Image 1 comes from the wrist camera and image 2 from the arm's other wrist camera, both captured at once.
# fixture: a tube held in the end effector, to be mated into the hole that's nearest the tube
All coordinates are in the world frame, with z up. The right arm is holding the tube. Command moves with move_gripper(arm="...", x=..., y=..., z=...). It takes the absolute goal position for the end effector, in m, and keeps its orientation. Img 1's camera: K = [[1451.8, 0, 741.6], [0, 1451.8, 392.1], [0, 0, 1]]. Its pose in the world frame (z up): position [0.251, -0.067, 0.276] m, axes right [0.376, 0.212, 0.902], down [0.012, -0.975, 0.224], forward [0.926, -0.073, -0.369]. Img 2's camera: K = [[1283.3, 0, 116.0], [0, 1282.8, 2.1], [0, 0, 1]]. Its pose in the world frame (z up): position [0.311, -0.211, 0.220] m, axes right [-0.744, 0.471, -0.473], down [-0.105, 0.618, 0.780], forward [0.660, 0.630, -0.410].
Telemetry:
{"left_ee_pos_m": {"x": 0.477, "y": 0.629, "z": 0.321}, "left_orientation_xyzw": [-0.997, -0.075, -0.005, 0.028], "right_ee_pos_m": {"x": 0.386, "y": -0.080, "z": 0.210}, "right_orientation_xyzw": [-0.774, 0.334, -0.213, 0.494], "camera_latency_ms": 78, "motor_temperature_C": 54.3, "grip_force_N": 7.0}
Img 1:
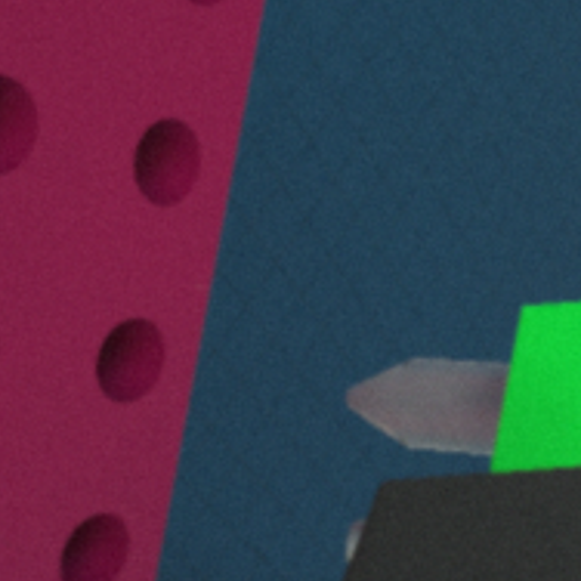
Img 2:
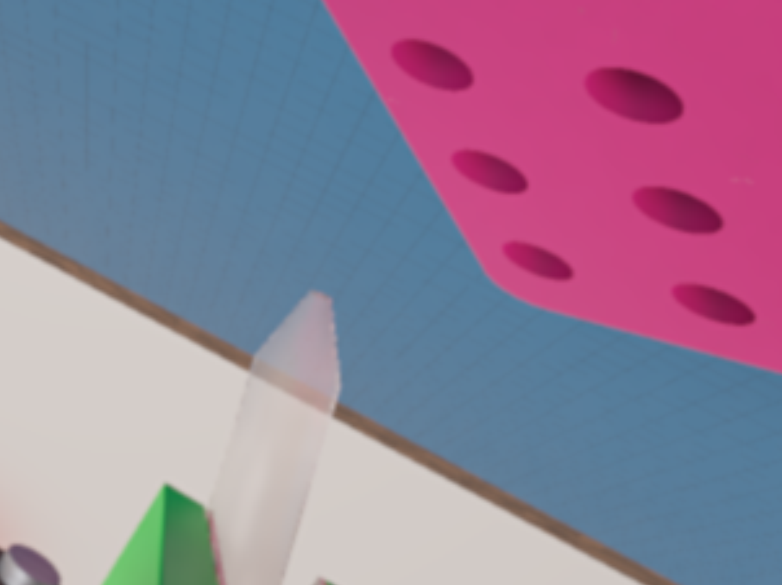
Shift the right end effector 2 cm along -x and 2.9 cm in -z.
move_gripper(arm="right", x=0.366, y=-0.080, z=0.181)

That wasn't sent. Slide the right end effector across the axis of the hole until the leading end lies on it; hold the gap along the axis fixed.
move_gripper(arm="right", x=0.384, y=-0.083, z=0.210)
